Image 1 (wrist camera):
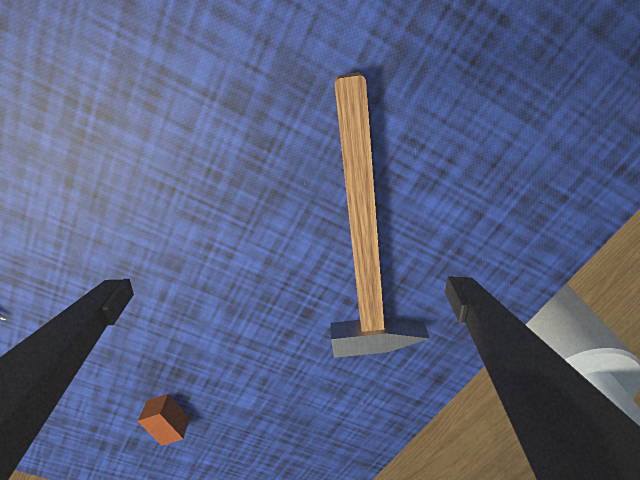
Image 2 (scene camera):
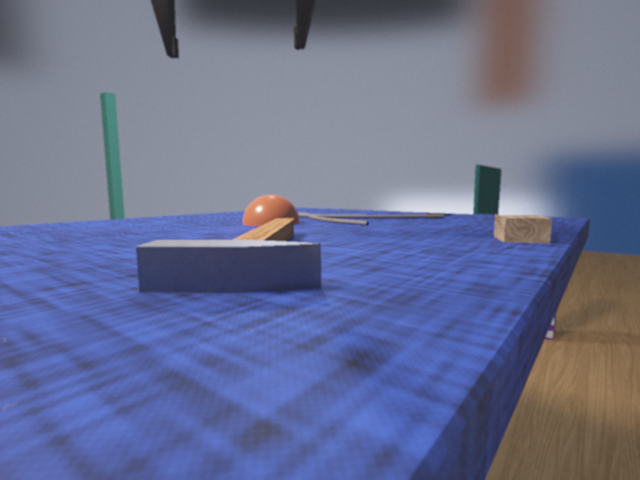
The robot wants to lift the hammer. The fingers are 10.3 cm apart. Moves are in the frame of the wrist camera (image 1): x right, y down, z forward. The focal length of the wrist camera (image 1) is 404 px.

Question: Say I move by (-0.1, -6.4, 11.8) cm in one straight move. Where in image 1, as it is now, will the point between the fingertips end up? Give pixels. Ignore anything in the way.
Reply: (302, 160)

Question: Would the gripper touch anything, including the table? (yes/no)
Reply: no

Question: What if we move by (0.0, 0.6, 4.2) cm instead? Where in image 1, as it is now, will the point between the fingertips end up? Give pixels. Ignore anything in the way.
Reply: (296, 289)

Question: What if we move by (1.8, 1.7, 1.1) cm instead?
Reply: (342, 328)

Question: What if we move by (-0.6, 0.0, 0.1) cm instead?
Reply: (271, 284)

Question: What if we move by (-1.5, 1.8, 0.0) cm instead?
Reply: (242, 338)

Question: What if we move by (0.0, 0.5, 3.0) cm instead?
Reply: (294, 288)

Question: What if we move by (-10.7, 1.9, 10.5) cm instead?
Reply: (121, 297)

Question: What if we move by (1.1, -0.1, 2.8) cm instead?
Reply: (323, 275)

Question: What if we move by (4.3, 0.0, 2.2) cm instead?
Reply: (405, 278)
